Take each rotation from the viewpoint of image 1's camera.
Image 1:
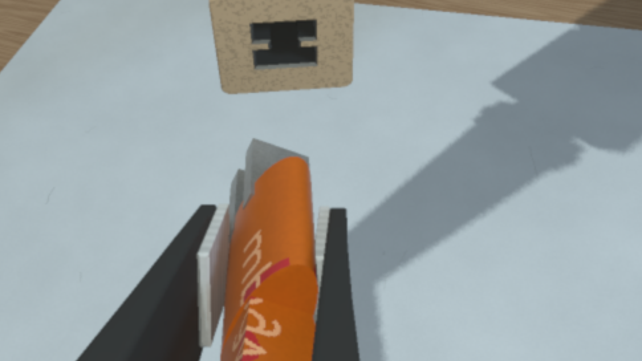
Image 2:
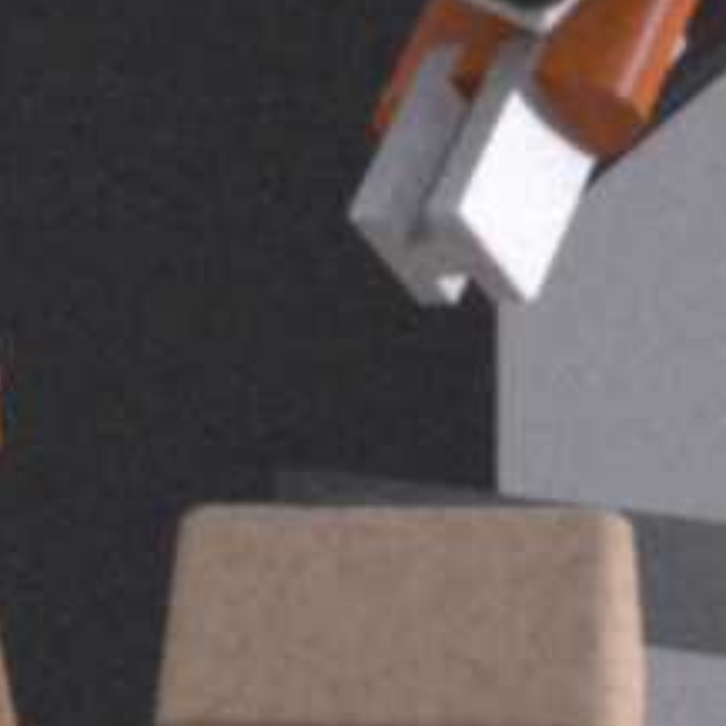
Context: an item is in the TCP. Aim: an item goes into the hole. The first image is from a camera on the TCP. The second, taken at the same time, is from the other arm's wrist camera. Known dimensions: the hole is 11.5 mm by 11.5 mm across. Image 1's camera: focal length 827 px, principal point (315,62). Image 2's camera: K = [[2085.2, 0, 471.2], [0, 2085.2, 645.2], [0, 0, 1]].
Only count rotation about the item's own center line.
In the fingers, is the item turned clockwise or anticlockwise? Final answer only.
clockwise
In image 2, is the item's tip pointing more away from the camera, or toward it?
toward
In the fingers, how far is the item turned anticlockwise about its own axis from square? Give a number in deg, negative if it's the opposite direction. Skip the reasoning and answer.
-24
